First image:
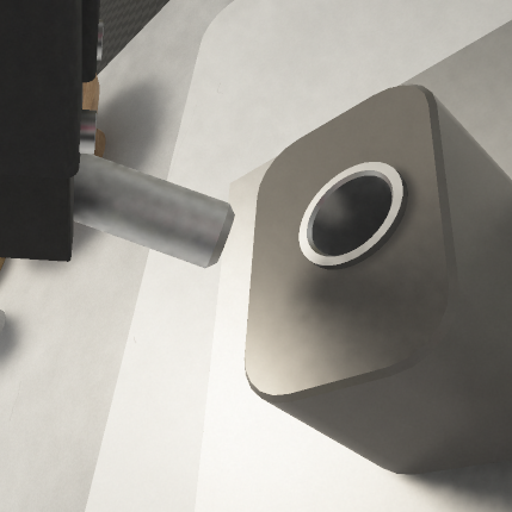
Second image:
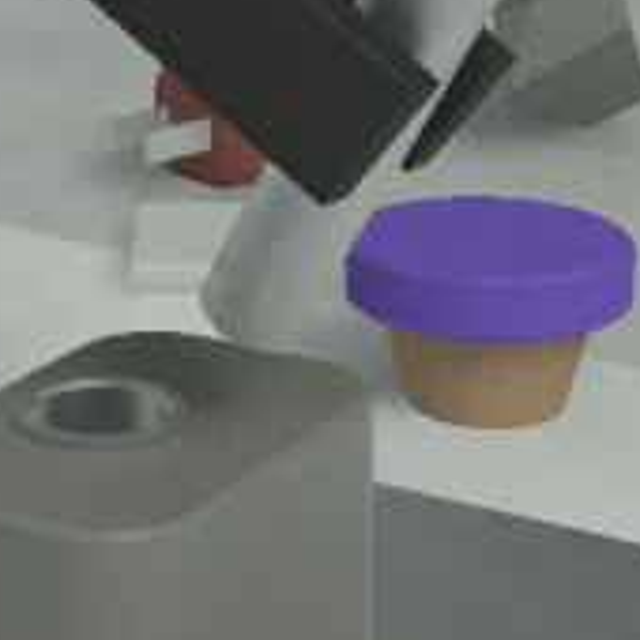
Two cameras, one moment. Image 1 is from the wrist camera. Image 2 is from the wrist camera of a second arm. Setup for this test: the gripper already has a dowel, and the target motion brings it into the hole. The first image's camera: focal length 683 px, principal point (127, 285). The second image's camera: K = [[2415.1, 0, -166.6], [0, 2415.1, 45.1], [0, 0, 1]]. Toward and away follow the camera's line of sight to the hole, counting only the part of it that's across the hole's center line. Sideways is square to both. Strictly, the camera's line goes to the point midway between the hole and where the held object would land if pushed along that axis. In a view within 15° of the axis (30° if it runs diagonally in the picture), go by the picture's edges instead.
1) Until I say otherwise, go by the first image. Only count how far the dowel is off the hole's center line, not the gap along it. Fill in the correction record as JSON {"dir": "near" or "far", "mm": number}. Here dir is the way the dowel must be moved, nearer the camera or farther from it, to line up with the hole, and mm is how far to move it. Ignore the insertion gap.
{"dir": "near", "mm": 5.7}
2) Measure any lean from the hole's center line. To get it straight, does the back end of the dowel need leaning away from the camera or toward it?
Toward the camera
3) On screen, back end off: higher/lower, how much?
Lower, 18°
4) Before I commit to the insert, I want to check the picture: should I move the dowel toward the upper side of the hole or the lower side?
Move it toward the upper side in the picture.
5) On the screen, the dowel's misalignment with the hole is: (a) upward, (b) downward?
(b) downward
